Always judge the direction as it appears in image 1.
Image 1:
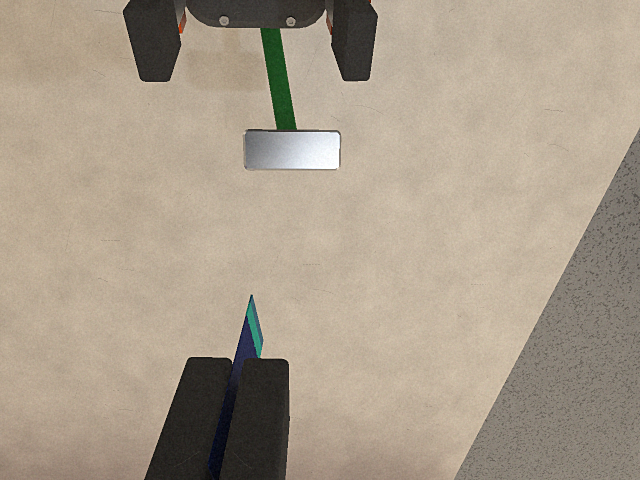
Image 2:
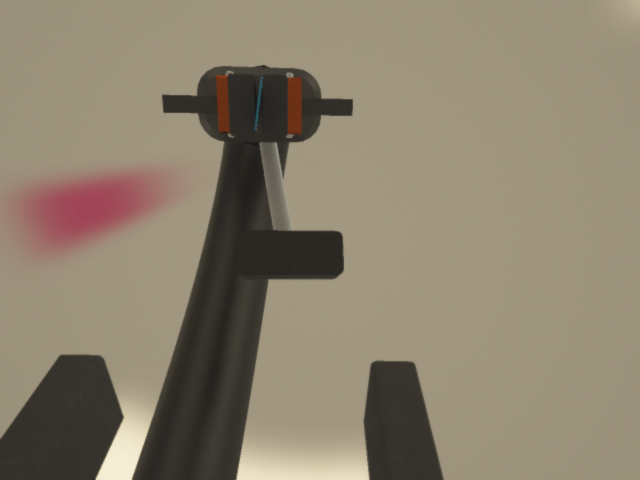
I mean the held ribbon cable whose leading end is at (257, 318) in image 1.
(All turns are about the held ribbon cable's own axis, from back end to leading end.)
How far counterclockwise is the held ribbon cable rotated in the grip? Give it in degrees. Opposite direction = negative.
+8
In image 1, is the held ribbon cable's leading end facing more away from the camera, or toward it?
Away
